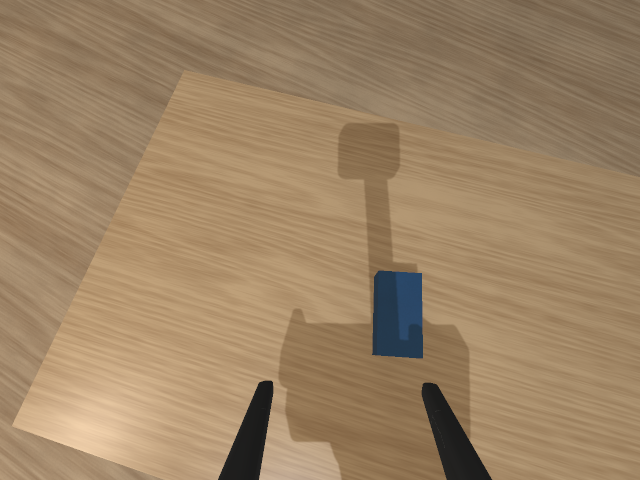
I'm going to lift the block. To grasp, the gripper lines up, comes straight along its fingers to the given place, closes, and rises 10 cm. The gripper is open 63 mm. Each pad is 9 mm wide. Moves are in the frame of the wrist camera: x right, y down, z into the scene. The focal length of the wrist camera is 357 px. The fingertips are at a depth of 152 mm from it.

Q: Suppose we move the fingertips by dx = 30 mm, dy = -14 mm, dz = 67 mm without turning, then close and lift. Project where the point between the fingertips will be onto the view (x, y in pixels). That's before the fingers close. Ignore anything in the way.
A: [387, 319]

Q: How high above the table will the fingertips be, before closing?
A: 9 mm

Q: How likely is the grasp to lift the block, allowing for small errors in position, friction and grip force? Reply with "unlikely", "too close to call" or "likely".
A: likely
